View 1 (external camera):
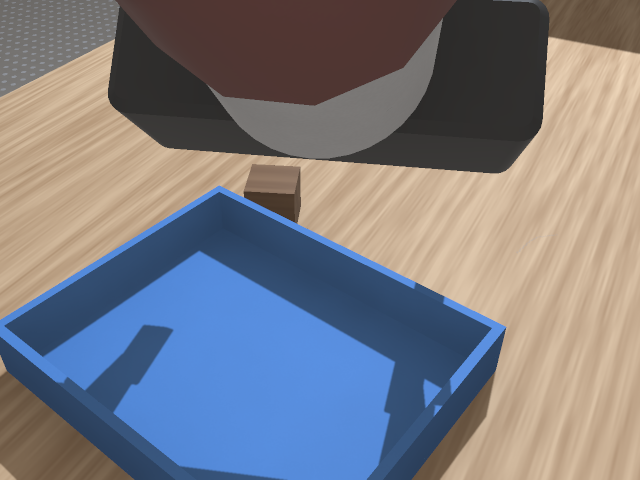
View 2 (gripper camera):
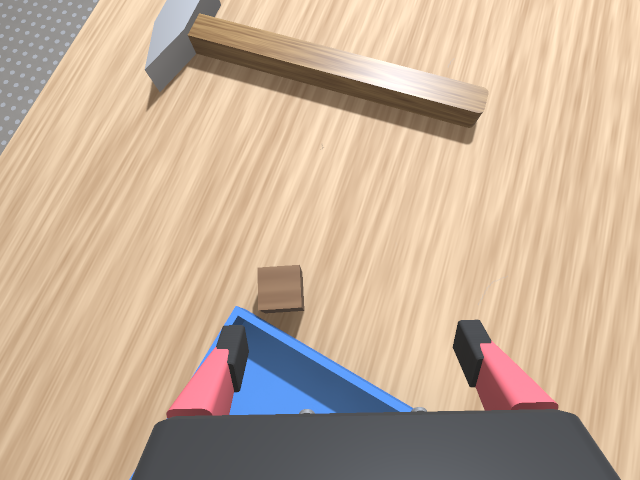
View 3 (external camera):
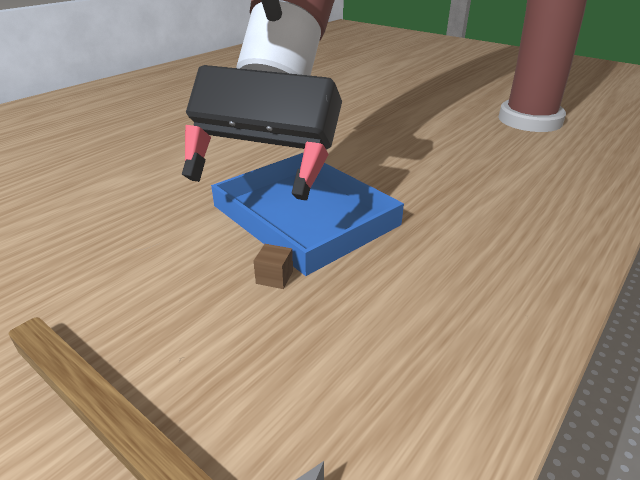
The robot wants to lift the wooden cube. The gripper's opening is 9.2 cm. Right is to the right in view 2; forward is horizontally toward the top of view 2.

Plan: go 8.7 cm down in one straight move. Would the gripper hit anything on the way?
Yes.
